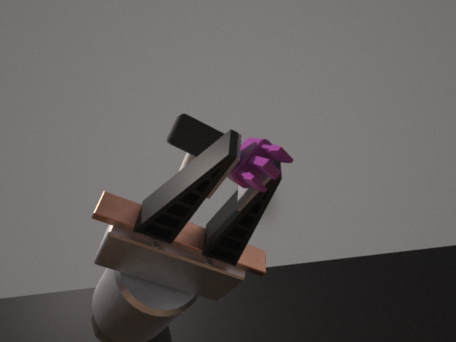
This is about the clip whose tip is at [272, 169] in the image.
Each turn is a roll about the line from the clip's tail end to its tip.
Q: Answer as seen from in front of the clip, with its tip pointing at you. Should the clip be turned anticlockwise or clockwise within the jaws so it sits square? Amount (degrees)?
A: Anticlockwise, 20°
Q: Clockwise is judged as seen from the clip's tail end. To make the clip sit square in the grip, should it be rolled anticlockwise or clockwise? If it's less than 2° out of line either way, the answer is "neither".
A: Clockwise
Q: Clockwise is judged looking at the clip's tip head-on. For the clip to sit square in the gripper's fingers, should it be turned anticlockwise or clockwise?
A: Anticlockwise
